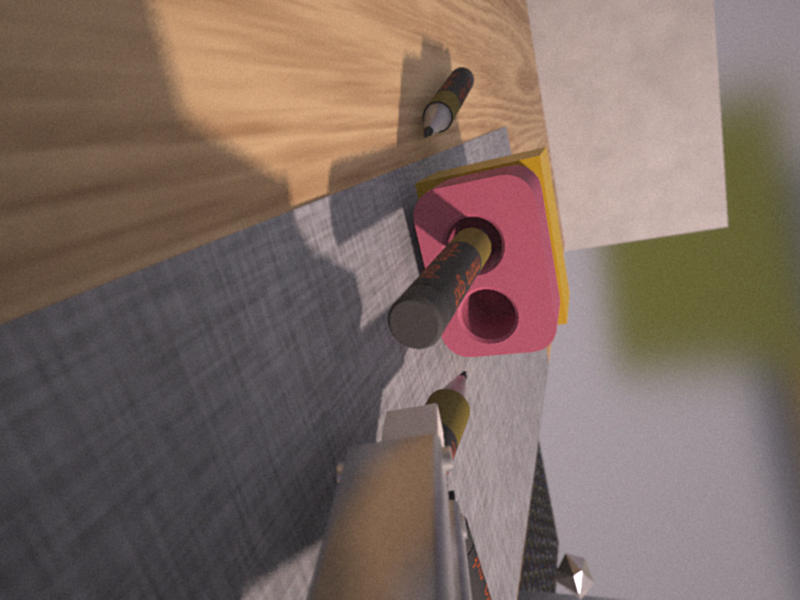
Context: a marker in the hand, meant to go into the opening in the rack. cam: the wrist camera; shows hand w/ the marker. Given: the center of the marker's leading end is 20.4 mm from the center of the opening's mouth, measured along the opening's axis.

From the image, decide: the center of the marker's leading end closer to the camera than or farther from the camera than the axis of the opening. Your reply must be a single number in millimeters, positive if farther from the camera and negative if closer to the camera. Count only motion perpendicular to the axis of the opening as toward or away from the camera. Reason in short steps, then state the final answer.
Leading end at [464, 372], opening at [487, 315]
Gap along the axis ≈ 20.4 mm
Pushed straight in, it lands at [474, 350]
Its miss has a component of 36.6 px farther from the camera
Scale that way ≈ 2.11 px/mm
Offset = 36.6 / 2.11 = 17.3 mm
So: 17.3

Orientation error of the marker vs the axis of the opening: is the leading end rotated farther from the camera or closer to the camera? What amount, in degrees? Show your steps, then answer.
Leading end at [464, 372]
30 mm back along its center line: [447, 409]
If it were straight, that would be at [446, 413]
The difference has a component of 4.1 px closer to the camera
At about 2.39 px/mm, that's 4.1 / 2.39 = 1.7 mm
Its back end leans asin(1.7 / 30) = 3° that way, so its leading end points farther from the camera
So: 3 degrees farther
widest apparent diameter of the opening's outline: 56 px
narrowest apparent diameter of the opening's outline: 50 px
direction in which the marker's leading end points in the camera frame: [0.31, -0.30, 0.90]
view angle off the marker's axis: 28 degrees
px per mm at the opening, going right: 2.4
